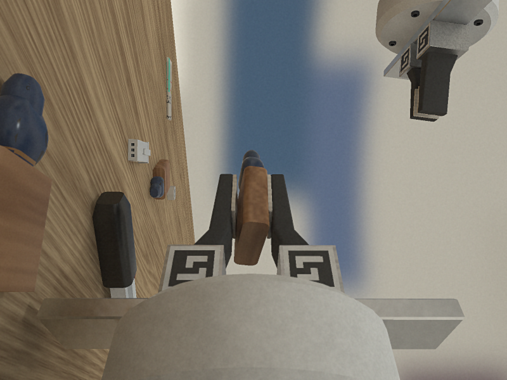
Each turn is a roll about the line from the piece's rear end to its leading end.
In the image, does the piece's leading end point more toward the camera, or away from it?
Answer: away

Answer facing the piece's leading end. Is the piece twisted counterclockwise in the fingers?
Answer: yes
